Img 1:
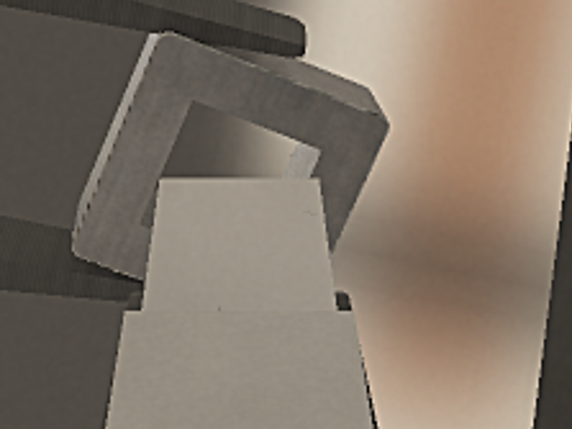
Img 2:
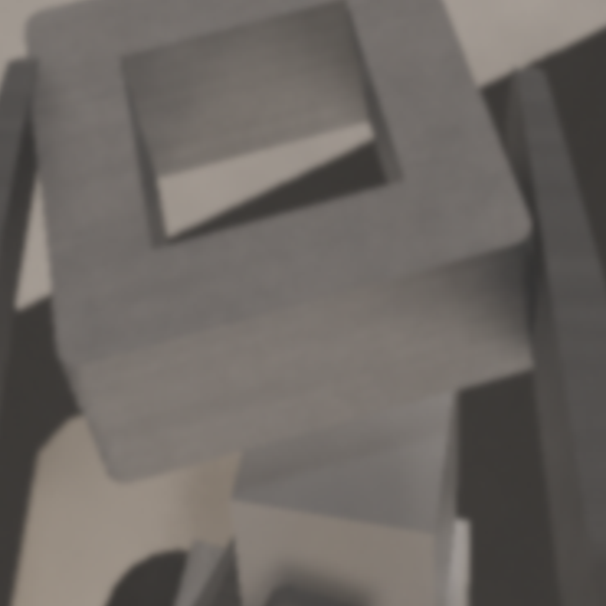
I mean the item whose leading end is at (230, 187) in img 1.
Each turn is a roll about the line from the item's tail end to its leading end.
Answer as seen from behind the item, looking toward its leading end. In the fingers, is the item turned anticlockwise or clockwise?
anticlockwise
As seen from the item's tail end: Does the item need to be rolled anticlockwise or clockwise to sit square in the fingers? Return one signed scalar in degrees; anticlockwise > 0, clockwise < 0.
-12
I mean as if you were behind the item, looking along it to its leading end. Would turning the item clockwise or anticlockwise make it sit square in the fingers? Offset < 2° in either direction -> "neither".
clockwise
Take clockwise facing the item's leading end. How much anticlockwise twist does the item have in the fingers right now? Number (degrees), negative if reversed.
-12
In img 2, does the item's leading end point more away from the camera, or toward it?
away
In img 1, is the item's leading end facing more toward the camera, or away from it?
toward
